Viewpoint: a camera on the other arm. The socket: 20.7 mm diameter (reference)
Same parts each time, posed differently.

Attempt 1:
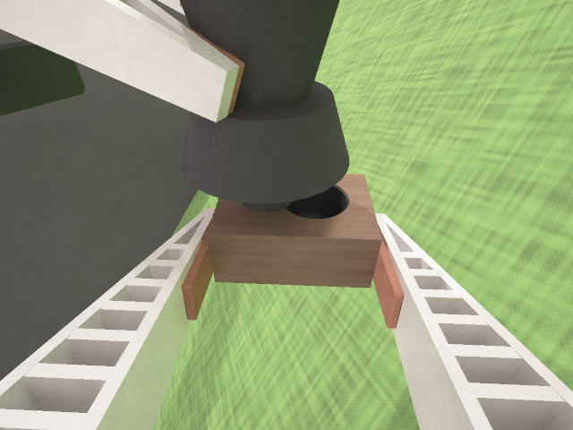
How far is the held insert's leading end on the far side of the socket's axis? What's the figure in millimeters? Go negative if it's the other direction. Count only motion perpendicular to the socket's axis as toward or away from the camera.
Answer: -3.5
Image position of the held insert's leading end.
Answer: (267, 195)
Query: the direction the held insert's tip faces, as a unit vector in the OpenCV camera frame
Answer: [-0.01, 0.78, 0.63]
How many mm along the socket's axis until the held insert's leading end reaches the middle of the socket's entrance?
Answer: 2.9 mm

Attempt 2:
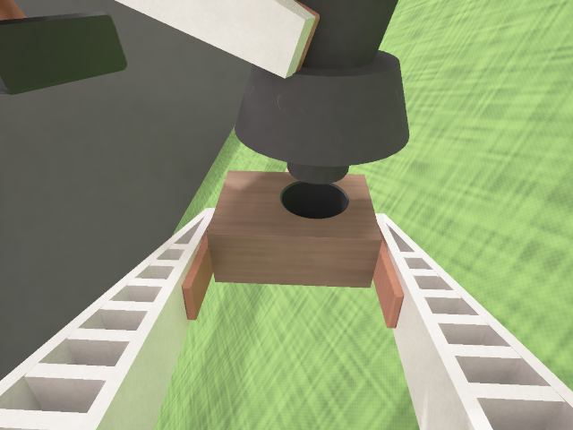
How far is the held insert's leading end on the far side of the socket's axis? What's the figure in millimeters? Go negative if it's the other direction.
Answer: -0.6
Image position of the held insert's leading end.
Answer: (317, 169)
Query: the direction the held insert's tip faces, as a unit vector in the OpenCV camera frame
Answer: [-0.01, 0.79, 0.61]
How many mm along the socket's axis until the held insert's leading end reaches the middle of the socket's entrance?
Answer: 10.6 mm

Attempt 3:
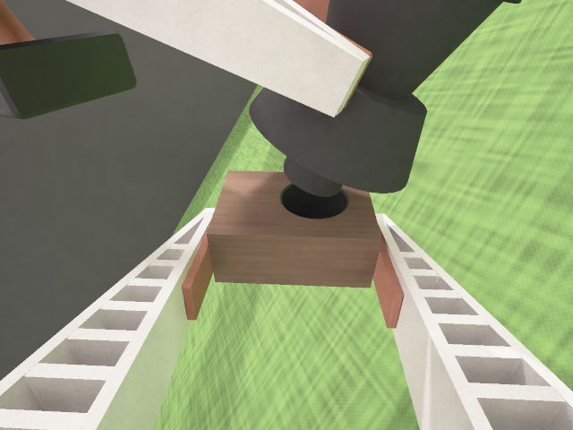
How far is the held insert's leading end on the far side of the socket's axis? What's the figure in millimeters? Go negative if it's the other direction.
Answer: -3.2
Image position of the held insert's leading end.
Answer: (311, 178)
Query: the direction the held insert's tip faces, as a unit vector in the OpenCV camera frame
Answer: [-0.37, 0.72, 0.59]
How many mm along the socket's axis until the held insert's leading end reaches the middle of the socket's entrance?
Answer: 9.0 mm
